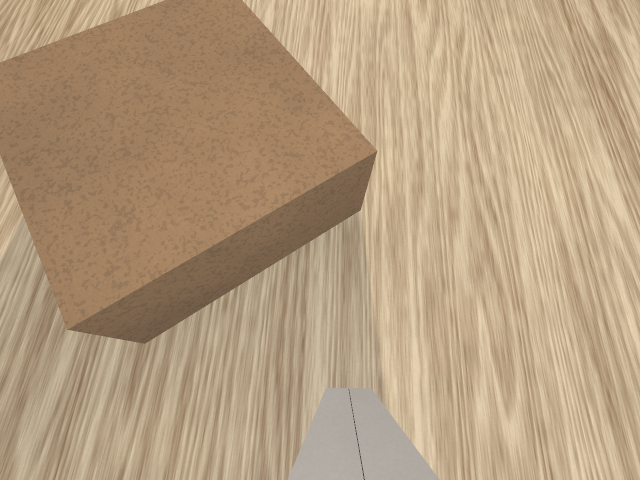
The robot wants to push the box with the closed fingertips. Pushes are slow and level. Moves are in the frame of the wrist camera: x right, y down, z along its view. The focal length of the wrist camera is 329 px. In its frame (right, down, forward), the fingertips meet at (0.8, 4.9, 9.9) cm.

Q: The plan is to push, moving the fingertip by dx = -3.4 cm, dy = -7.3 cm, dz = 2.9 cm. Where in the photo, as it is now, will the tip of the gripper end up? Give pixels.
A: (253, 179)

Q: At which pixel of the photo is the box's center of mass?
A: (186, 149)

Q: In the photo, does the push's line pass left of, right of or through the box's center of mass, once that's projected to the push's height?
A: Right of it

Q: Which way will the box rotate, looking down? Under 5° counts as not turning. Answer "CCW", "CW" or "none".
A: CCW
